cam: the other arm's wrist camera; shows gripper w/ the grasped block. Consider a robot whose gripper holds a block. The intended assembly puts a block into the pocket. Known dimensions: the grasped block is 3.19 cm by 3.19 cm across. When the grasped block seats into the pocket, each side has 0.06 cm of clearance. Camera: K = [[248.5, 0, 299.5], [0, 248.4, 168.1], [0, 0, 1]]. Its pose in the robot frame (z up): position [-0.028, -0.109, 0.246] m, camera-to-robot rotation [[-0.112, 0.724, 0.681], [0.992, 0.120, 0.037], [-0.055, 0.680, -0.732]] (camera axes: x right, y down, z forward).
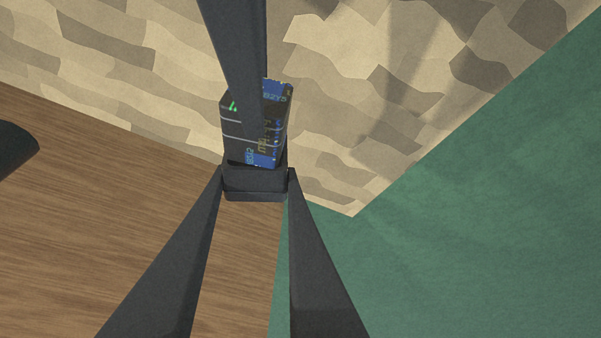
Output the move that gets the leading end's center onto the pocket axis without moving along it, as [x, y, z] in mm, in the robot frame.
[0.0, -0.2, -0.5]

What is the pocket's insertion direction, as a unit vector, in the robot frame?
[1.00, 0.00, -0.08]

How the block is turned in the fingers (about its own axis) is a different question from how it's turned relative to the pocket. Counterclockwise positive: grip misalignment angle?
-11°

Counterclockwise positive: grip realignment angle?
+11°

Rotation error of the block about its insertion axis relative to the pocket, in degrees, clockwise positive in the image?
+11

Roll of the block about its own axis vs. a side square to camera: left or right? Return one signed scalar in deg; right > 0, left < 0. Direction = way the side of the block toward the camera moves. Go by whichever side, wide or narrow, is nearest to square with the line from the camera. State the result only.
-14

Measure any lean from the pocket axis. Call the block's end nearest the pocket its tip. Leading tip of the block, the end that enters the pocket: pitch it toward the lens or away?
Toward the lens

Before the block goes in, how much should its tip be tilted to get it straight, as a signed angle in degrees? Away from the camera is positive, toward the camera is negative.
-3°

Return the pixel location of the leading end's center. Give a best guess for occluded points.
(256, 145)

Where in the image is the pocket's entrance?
(256, 147)

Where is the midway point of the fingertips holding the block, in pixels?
(258, 113)

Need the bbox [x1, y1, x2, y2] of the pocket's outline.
[225, 128, 283, 167]

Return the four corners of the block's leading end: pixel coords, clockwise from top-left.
(240, 124), (285, 134), (275, 169), (224, 158)

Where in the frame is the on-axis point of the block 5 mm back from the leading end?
(257, 140)

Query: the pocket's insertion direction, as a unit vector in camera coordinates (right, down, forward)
[-0.11, 0.66, 0.74]

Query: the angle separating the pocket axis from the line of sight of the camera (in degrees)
47 degrees

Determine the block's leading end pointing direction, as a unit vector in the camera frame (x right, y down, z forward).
[-0.15, 0.62, 0.77]

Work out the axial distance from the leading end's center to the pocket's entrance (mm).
1.6 mm

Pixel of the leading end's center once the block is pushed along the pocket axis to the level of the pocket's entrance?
(257, 147)

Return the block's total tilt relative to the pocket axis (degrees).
4 degrees
